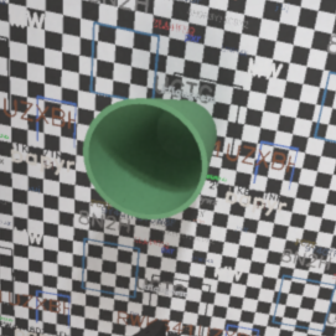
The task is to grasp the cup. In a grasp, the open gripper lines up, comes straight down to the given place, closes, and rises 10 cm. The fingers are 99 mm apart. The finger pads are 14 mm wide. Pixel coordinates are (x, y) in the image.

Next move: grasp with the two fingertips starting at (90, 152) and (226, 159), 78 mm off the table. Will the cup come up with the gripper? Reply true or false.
true
